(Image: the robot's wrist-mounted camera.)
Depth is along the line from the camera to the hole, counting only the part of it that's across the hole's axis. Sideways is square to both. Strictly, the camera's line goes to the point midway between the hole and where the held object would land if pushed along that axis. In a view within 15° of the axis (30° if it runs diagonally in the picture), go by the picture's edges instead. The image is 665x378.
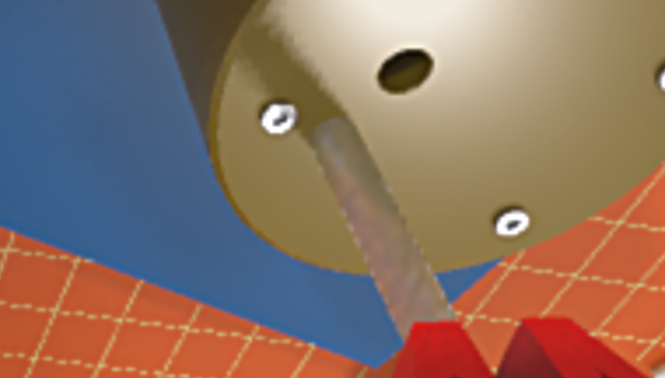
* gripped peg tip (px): (333, 136)
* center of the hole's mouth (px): (404, 71)
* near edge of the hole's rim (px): (396, 54)
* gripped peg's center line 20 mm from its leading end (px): (389, 249)
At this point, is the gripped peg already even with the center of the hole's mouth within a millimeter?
yes
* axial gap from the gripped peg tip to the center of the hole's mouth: 0.2 mm
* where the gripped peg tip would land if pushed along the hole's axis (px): (332, 135)
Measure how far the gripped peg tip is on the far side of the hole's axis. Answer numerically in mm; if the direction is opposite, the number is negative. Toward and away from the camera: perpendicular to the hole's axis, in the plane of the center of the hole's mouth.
3.8
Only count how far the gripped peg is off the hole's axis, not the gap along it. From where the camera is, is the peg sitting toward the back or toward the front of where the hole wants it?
back
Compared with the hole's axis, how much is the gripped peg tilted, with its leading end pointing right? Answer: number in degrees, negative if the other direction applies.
-1
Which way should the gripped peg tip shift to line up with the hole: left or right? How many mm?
right, 10.0 mm
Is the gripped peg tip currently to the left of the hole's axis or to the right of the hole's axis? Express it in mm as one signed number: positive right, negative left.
-10.0
